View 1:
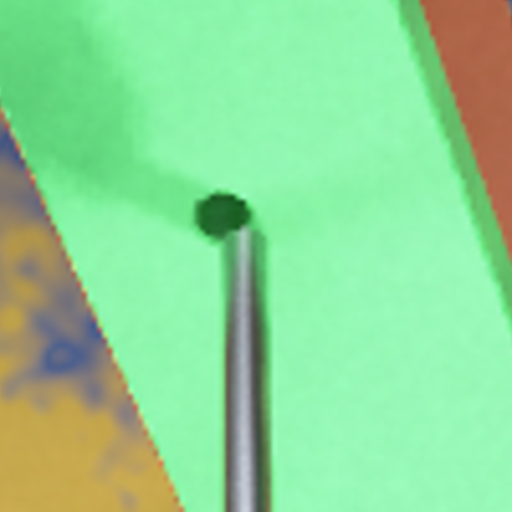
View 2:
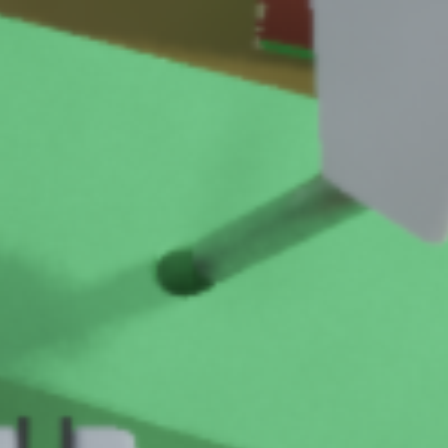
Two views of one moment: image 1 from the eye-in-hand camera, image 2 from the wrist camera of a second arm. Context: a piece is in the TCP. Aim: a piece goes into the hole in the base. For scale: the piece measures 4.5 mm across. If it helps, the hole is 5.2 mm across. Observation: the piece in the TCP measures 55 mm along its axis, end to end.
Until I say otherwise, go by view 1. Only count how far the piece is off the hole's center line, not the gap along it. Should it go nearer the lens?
Yes
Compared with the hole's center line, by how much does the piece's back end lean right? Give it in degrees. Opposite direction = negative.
1.4
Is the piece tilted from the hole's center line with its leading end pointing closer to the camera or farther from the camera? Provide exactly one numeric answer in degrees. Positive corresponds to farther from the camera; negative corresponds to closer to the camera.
-28.4
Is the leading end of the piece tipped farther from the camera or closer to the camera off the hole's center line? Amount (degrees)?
closer, 28.4 deg
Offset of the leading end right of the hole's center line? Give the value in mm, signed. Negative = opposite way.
2.1
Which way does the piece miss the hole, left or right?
right
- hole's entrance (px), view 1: (223, 218)
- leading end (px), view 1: (244, 241)
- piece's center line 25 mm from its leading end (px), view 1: (247, 478)
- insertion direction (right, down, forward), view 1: [0.01, -0.44, 0.90]
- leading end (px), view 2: (214, 257)
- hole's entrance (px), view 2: (184, 269)
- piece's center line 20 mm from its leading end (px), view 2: (318, 204)
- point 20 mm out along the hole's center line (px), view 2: (193, 145)
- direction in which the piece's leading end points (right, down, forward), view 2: [-0.36, 0.33, 0.87]
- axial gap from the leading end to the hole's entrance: 1.2 mm
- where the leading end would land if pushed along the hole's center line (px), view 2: (214, 264)
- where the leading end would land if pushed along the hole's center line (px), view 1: (245, 235)
